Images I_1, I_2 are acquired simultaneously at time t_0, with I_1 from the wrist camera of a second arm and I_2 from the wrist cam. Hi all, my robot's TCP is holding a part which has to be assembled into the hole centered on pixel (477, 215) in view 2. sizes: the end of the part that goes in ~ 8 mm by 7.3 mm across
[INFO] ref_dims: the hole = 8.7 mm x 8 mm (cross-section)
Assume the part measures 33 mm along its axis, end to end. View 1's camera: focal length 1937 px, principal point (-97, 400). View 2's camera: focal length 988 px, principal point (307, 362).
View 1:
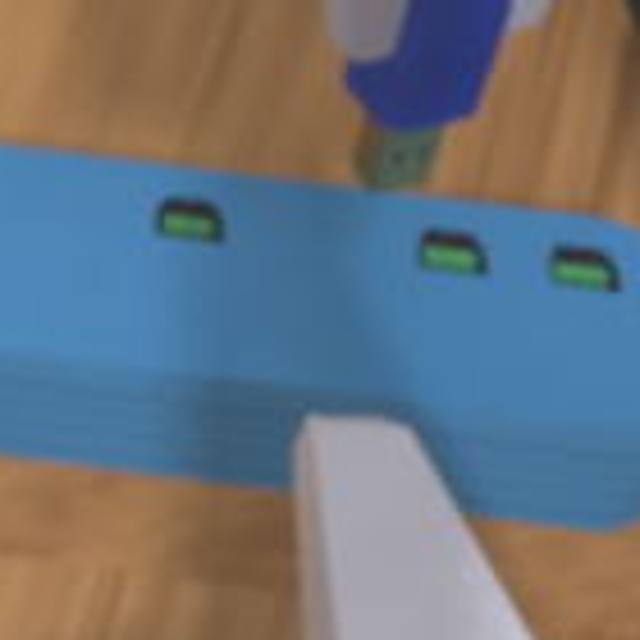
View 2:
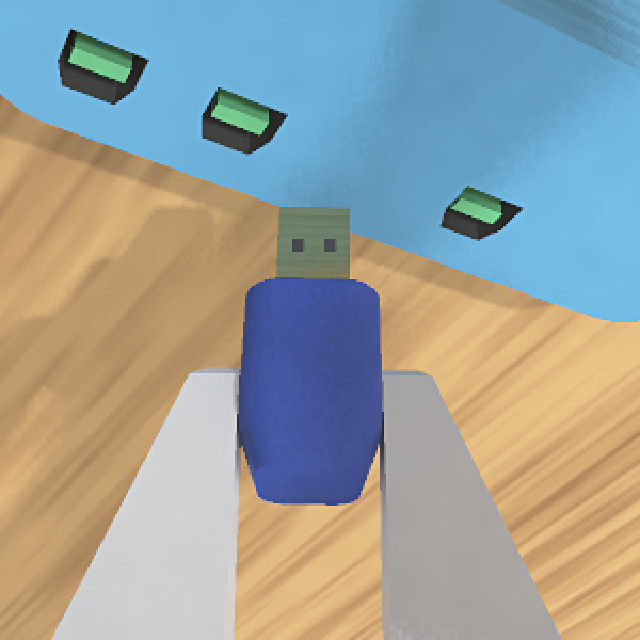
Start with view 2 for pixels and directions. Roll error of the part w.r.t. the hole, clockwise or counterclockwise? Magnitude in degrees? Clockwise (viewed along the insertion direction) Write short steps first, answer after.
Across its tip, its midline runs from (279, 226) to (348, 227)
Matched to the hole, that would run from (283, 215) to (344, 237)
So it's rolled about 27° counterclockwise
=> 27° counterclockwise

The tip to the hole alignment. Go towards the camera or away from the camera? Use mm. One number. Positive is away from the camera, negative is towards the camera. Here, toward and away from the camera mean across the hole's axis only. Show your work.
View 2: tip at (314, 226), hole at (477, 215)
View 1: tip at (384, 173), hole at (189, 218)
Let g be the gap along the axis, d the offset away from view 2's camera, and s the offset to the right in view 2
s ≈ -19.8 mm
In view 2 it looks -1.3 mm out along the axis: 0.76 g + 0.65 d + 0.07 s = -1.3
In view 1 it looks 22.4 mm across the axis (right is positive): -0.66 d - 0.75 s = 22.4
Solving: g = 9.9 mm, d = -11.4 mm
=> 11.4
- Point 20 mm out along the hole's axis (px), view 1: (217, 94)
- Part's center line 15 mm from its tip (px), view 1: (415, 75)
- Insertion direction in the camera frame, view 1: [-0.06, 0.68, 0.73]
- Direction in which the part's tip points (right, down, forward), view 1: [-0.07, 0.69, 0.72]
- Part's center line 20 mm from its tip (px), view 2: (311, 373)
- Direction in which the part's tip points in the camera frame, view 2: [0.02, -0.85, 0.53]
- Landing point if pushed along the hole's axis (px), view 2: (314, 165)
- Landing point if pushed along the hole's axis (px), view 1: (366, 231)
